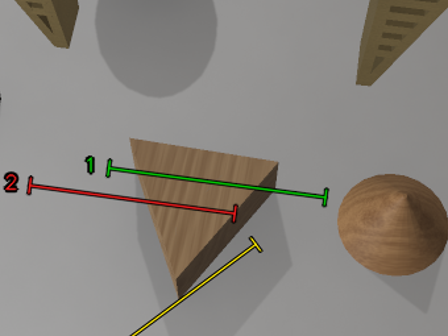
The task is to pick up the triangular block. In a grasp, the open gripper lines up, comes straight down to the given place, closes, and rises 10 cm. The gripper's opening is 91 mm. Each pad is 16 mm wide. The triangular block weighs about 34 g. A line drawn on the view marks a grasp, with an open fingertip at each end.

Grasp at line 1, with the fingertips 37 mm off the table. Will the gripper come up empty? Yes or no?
Yes
